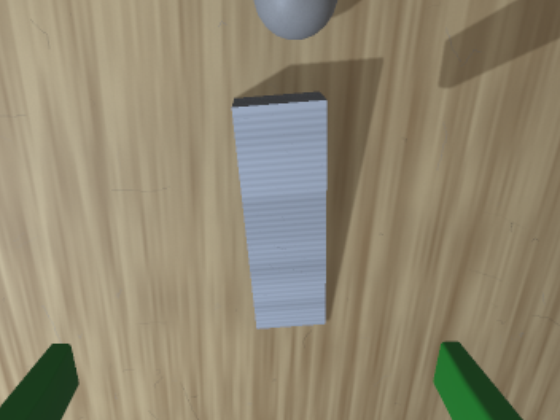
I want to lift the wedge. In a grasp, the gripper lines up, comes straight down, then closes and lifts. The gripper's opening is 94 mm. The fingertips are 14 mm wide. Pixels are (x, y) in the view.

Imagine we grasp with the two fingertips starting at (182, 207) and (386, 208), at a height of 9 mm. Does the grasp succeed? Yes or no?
Yes
